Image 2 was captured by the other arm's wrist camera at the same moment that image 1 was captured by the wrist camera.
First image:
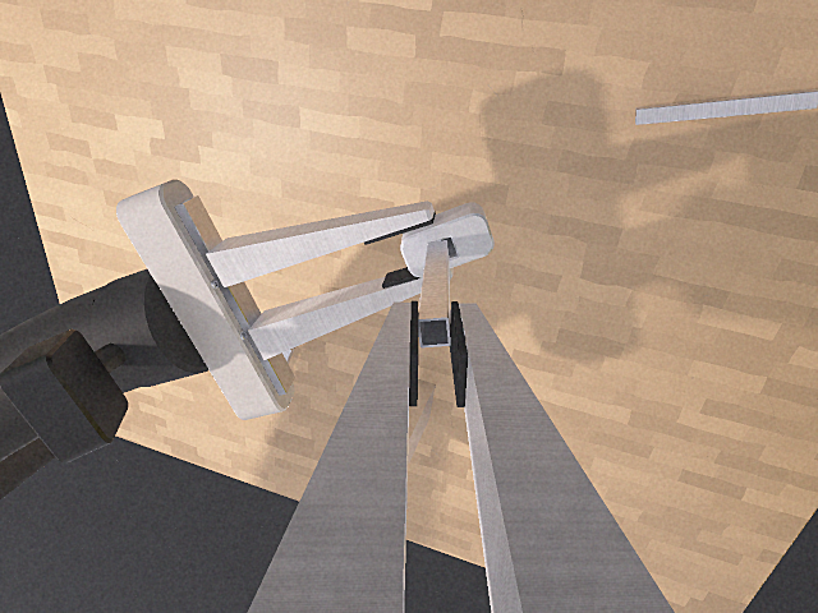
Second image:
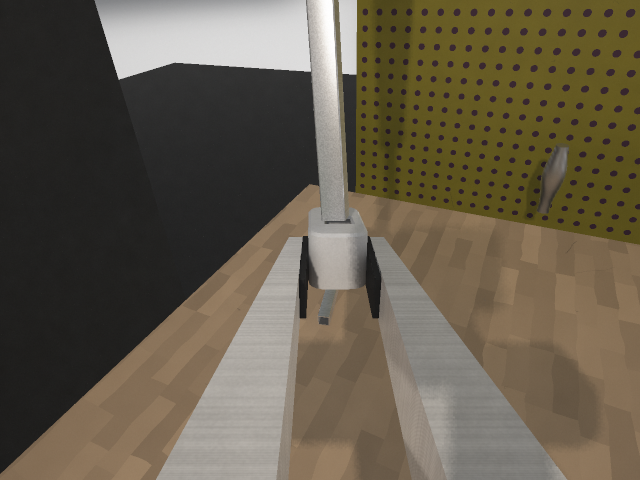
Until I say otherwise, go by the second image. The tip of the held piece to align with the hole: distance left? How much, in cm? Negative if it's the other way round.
-0.1

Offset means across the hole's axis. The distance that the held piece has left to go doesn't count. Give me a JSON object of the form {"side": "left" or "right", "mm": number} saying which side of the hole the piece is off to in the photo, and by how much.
{"side": "left", "mm": 1}

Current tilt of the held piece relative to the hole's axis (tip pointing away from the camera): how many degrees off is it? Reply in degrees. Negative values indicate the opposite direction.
0

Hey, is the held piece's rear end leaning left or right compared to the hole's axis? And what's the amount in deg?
4 deg left

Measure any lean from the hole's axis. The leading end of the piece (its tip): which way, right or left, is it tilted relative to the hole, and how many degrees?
Right, 4°

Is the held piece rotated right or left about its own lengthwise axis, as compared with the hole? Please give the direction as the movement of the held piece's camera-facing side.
left

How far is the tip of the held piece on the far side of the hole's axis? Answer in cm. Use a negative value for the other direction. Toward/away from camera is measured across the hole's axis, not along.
-0.3

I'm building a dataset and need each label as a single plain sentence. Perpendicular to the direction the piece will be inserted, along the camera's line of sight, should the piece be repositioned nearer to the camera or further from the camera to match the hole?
It should be repositioned further from the camera.

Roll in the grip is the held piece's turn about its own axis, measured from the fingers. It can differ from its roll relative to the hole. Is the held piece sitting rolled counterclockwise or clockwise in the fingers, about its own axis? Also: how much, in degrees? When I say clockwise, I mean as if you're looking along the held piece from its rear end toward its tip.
7 deg counterclockwise
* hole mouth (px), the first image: (444, 250)
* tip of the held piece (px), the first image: (438, 250)
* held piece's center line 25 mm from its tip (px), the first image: (437, 265)
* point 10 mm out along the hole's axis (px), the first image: (444, 257)
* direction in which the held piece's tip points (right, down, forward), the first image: [0.07, -0.36, 0.93]
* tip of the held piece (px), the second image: (335, 217)
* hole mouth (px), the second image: (338, 219)
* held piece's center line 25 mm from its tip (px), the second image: (332, 156)
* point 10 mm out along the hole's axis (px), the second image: (339, 196)
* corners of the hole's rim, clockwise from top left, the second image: (325, 216), (349, 216), (352, 223), (326, 223)
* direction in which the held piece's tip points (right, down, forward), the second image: [0.07, 0.95, 0.31]
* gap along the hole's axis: 0.2 cm
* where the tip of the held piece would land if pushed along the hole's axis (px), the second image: (335, 221)
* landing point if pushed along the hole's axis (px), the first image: (438, 249)
